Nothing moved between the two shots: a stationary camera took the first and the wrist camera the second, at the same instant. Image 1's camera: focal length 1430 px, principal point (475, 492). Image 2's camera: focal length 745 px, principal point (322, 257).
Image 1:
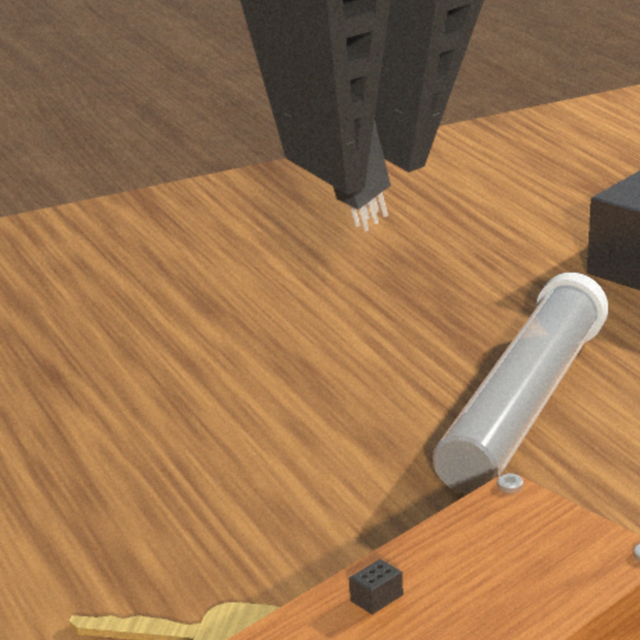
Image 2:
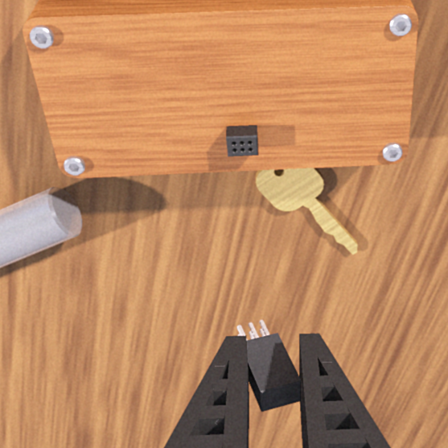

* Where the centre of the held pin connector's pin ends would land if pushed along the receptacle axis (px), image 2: (251, 127)
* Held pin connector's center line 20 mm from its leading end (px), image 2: (278, 390)

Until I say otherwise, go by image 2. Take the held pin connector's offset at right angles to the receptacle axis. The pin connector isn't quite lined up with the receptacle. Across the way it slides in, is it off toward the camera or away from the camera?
toward
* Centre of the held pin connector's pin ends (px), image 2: (250, 328)
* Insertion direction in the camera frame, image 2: [-0.07, -0.63, 0.77]
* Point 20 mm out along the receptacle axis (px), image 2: (241, 181)
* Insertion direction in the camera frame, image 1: [0.00, 0.83, 0.56]

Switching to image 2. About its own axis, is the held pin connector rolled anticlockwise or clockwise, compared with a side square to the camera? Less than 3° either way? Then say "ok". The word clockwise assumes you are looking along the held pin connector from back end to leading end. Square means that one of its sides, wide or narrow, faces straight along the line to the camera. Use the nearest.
Clockwise
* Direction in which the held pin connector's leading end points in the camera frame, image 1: [0.16, 0.66, 0.74]
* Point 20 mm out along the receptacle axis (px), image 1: (372, 501)
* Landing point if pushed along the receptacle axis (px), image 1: (386, 592)

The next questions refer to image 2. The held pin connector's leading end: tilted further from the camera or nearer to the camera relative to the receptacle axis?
Further

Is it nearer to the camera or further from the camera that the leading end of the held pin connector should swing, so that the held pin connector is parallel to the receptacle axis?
Nearer
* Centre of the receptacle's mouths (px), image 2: (242, 146)

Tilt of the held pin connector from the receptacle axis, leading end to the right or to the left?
Left

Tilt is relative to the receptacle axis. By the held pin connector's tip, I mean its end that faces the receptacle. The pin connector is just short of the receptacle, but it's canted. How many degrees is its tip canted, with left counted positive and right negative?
+17°
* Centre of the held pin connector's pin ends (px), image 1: (371, 220)
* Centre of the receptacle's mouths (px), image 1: (375, 573)

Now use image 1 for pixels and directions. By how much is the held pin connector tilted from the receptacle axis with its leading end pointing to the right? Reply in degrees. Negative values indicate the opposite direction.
11

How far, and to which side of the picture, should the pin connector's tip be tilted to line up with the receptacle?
11° to the left
